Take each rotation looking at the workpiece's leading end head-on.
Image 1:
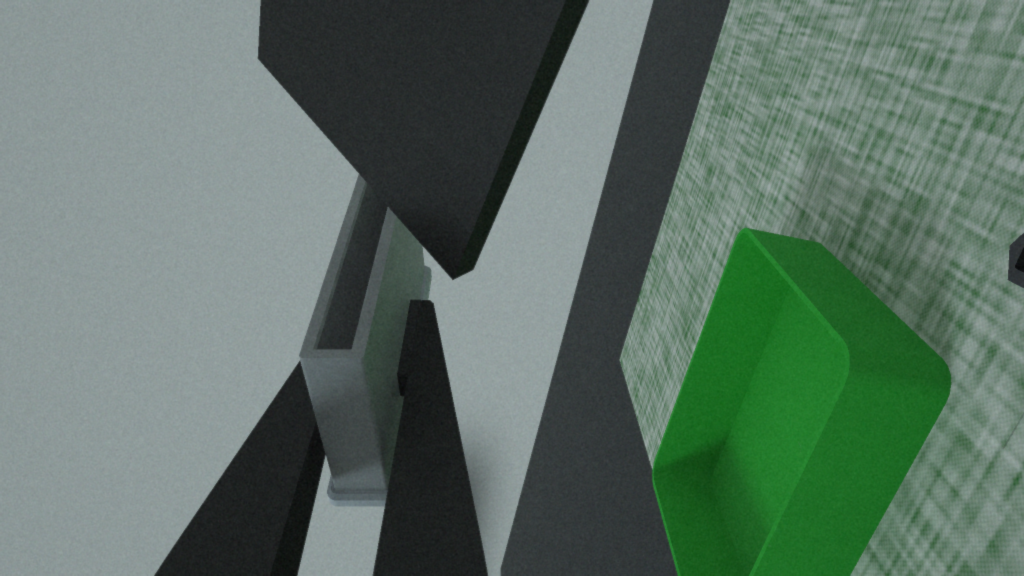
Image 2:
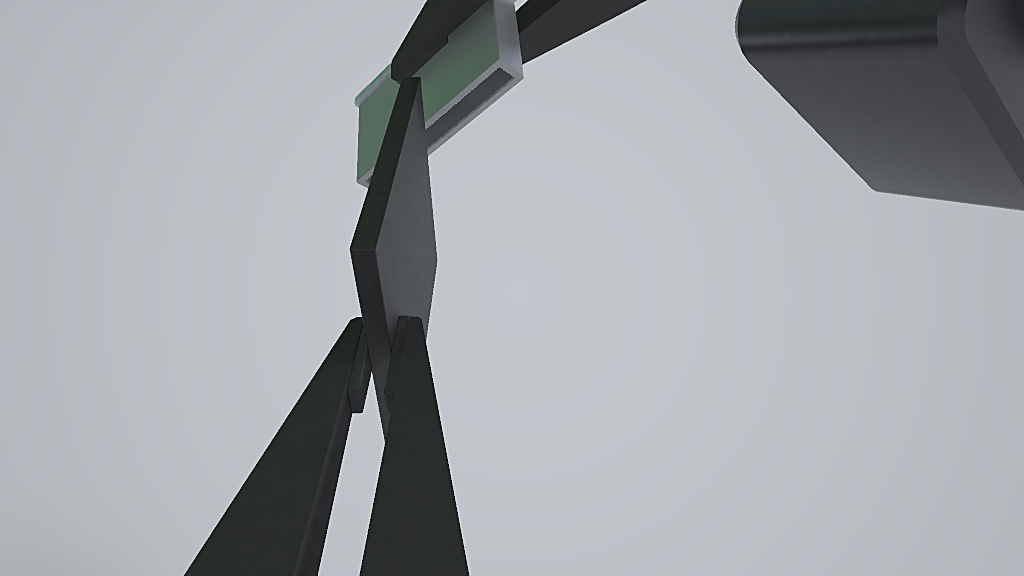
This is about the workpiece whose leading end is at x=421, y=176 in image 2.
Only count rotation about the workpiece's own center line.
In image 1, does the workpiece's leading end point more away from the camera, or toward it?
Away
